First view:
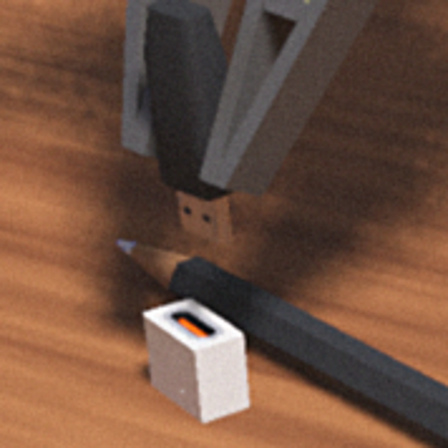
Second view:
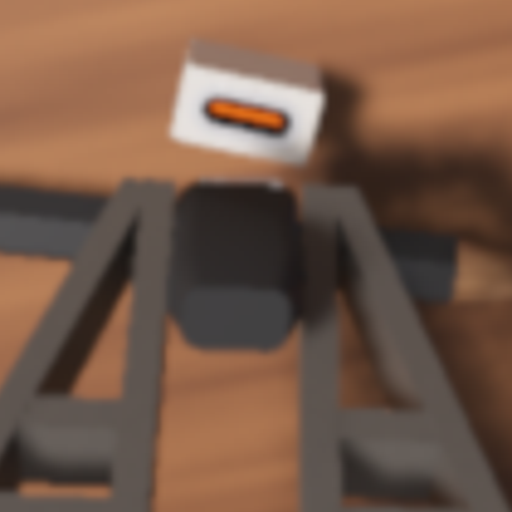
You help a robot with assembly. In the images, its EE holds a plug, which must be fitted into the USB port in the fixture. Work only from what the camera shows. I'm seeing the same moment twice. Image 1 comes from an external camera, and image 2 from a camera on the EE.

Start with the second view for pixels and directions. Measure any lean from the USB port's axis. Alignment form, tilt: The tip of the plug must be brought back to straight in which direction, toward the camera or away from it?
The tip must be brought back 2° toward the camera.

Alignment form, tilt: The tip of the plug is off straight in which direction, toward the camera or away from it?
The tip is off straight by 2° away from the camera.

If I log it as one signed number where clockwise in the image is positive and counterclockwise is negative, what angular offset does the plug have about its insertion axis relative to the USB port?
-10°

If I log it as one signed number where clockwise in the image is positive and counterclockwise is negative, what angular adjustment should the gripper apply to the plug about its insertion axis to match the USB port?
10°

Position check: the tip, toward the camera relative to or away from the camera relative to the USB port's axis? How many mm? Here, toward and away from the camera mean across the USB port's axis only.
away, 3.3 mm

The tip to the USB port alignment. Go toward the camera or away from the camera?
toward
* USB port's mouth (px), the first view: (193, 324)
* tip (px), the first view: (207, 235)
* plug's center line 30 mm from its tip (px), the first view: (179, 9)
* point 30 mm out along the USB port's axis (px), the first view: (171, 106)
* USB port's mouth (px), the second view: (246, 116)
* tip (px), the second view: (238, 191)
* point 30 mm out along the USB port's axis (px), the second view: (244, 230)
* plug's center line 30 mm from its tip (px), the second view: (235, 319)
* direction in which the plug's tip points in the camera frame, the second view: [-0.02, -0.24, 0.97]
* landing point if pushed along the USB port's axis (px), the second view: (239, 150)
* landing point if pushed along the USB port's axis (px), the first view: (215, 316)
